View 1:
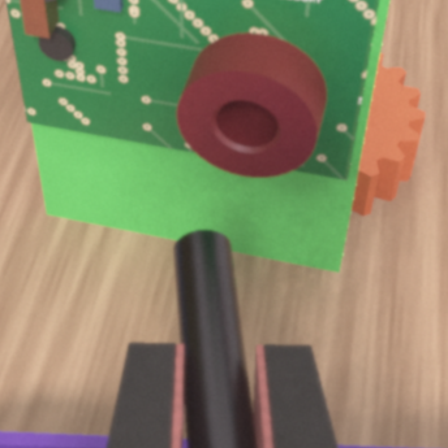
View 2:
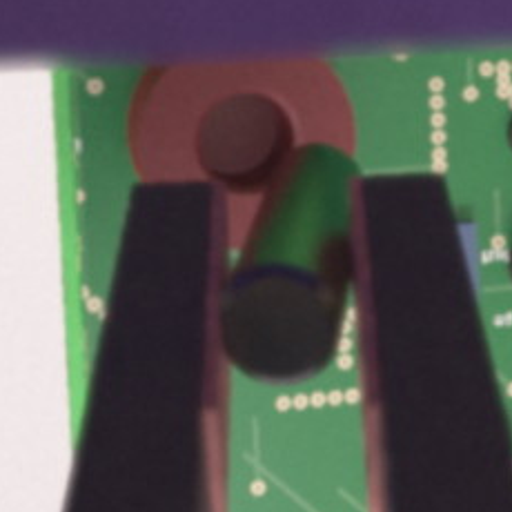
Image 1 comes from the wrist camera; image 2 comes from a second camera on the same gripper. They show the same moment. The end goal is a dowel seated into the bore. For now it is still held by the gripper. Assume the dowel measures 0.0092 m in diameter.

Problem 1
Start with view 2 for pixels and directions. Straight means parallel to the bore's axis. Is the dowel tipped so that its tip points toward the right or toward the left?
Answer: Its tip points toward the right.
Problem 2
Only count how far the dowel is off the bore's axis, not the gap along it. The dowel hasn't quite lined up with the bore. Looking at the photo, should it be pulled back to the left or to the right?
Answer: It should be pulled back to the left.
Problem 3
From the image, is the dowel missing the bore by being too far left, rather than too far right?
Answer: No
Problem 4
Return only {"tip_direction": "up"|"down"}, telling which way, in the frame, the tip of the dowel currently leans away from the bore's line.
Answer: {"tip_direction": "up"}
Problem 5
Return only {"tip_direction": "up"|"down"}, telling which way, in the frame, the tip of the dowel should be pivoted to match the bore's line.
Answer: {"tip_direction": "down"}
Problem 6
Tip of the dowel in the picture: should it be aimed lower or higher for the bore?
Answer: lower
